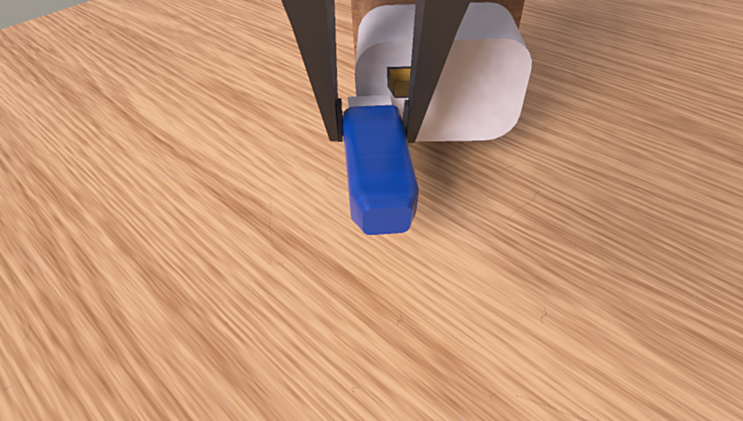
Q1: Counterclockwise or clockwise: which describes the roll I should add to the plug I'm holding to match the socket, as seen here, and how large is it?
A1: Counterclockwise, 3°.

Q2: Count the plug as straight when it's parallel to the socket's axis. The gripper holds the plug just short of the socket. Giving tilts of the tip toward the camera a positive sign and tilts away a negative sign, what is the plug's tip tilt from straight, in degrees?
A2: +2°

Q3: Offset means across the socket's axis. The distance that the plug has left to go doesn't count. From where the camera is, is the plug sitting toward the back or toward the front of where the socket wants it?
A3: back

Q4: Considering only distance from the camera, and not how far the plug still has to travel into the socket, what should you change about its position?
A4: Move it closer to the camera

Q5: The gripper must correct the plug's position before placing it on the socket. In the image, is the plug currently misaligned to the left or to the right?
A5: To the left

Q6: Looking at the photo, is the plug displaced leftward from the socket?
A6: Yes

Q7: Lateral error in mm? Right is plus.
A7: -14.3 mm

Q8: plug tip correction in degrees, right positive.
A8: 7

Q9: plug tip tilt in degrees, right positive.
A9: -7

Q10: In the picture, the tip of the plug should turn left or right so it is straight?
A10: right
